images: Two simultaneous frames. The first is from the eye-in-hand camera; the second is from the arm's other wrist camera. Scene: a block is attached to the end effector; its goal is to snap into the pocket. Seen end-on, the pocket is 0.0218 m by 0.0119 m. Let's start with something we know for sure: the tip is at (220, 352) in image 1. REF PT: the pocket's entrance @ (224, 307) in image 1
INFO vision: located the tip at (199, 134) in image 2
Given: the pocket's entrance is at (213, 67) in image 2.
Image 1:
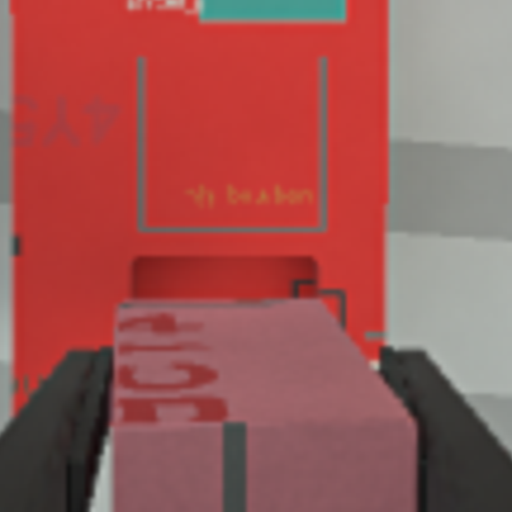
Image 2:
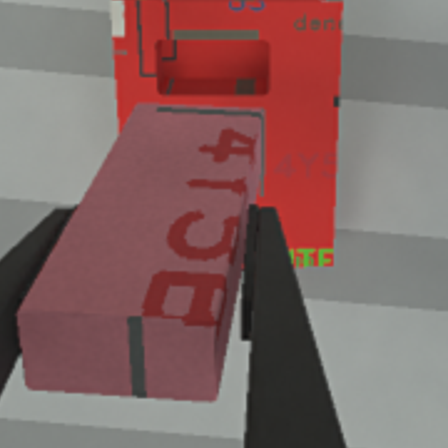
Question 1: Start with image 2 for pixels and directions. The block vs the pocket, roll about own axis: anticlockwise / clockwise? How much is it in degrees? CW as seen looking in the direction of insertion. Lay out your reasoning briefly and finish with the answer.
Across its tip, its midline runs from (137, 130) to (263, 137)
Matched to the pocket, that would run from (137, 130) to (263, 137)
So it's rolled about 0°
Answer: 0°
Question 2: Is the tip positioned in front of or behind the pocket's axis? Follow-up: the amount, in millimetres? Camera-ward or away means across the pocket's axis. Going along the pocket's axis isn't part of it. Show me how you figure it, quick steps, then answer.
Tip at (199, 134), pocket at (213, 67)
Gap along the axis ≈ 23.6 mm
Pushed straight in, it lands at (213, 67)
Its miss has a component of 0.1 px toward the viewer
Scale that way ≈ 4.75 px/mm
Offset = 0.1 / 4.75 = 0.0 mm
Answer: 0.0 mm
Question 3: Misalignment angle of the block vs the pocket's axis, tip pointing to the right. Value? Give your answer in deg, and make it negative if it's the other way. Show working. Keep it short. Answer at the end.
Tip at (199, 134)
30 mm back along its center line: (150, 268)
If it were straight, that would be at (173, 269)
The difference has a component of 22.3 px to the left
At about 8.46 px/mm, that's 22.3 / 8.46 = 2.6 mm
Its back end leans asin(2.6 / 30) = 5° that way, so its tip points to the right
Answer: 5
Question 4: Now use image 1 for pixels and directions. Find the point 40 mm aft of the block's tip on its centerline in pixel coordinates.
(261, 485)
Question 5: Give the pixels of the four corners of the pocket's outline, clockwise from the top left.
(129, 255), (319, 255), (319, 358), (129, 358)
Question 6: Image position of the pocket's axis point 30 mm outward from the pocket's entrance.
(219, 367)
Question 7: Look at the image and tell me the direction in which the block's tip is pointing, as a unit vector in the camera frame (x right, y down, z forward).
[-0.09, -0.02, 1.00]
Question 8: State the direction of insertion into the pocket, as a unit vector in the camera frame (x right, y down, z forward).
[0.00, -0.02, 1.00]
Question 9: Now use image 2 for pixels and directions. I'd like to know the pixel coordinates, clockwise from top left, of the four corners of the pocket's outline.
(154, 39), (270, 39), (269, 95), (157, 95)
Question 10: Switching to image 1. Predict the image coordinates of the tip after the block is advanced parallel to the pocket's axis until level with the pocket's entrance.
(224, 307)
